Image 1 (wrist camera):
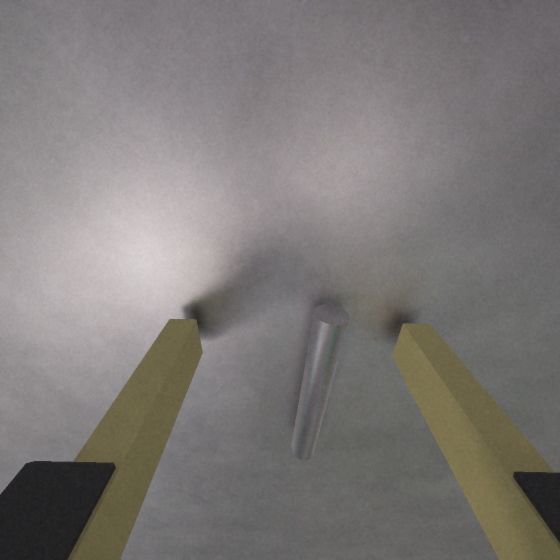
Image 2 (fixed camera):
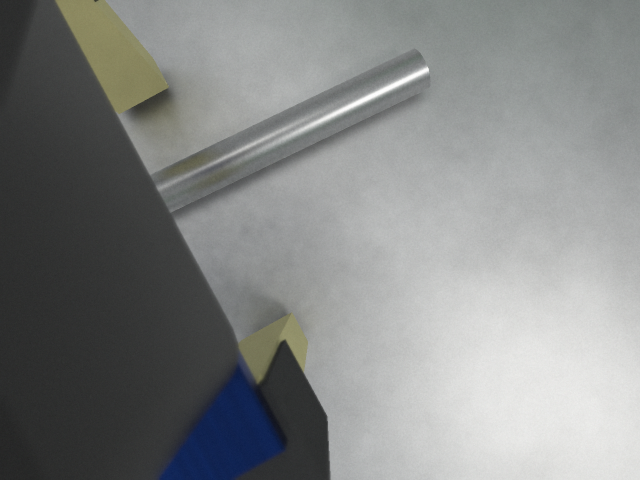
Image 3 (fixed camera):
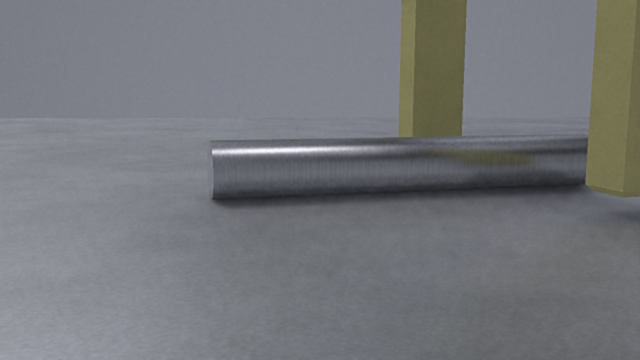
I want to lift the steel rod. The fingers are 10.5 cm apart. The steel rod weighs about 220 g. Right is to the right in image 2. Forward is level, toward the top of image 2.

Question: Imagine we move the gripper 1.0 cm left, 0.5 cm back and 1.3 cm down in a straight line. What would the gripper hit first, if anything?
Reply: The table
